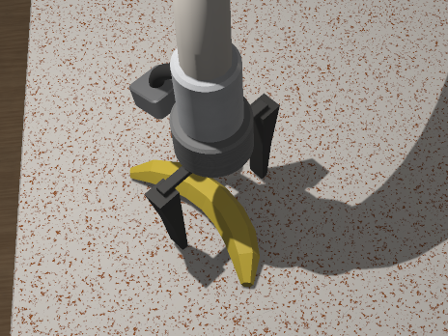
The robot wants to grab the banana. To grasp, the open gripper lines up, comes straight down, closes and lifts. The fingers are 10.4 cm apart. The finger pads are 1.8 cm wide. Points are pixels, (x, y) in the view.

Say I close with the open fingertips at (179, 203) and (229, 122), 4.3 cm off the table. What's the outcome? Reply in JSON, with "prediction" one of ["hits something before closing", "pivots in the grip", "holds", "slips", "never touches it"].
{"prediction": "never touches it"}
